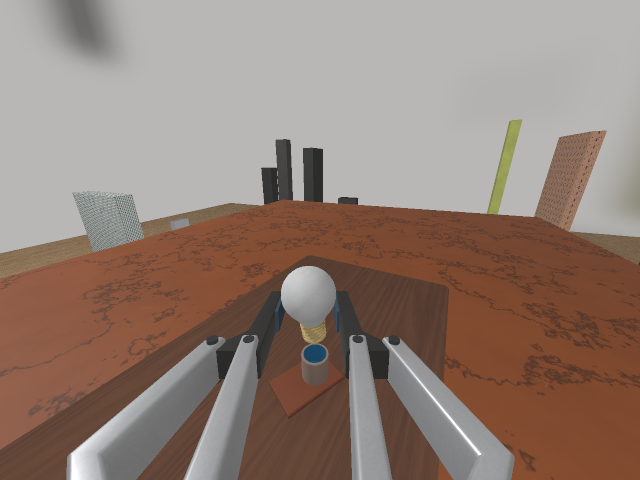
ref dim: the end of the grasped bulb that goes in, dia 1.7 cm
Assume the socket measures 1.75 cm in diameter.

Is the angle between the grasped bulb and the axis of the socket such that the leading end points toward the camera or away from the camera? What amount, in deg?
Away, 11°
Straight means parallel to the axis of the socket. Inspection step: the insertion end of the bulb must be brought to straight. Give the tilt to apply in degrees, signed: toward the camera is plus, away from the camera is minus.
11°
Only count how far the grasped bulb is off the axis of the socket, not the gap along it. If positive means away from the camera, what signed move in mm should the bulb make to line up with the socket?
+7 mm
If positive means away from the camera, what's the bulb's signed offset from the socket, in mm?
-7 mm
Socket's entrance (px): (315, 353)
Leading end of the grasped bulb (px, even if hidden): (314, 333)
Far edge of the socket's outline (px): (314, 344)
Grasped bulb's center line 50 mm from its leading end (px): (306, 277)
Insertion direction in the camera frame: [0.00, 0.94, 0.33]
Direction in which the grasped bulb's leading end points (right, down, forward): [0.08, 0.86, 0.50]
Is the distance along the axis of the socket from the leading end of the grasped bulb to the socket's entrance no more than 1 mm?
No
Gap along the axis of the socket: 25 mm
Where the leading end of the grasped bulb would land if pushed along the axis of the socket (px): (314, 361)
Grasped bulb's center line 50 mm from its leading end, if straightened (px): (313, 268)
